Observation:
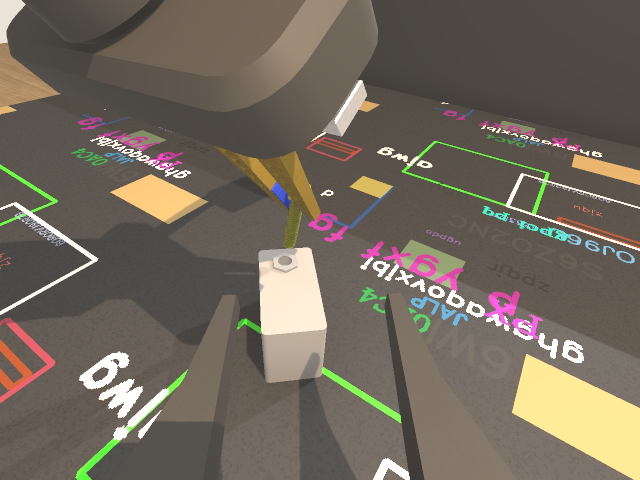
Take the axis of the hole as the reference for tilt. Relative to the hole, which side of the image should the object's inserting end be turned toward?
Right
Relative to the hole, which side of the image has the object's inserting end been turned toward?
Left
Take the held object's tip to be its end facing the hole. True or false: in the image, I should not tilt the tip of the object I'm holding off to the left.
True
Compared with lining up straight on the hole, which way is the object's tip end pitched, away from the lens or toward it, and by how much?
Away from the lens, 8°
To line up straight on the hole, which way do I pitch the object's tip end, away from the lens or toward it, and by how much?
Toward the lens, 8°
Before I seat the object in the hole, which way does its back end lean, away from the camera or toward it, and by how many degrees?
Toward the camera, by 8 degrees.
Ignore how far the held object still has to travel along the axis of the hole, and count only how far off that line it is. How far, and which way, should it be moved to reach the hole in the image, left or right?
3 mm left
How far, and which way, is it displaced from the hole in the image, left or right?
3 mm right
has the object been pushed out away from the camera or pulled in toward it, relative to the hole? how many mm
pushed out away from the camera, 3 mm
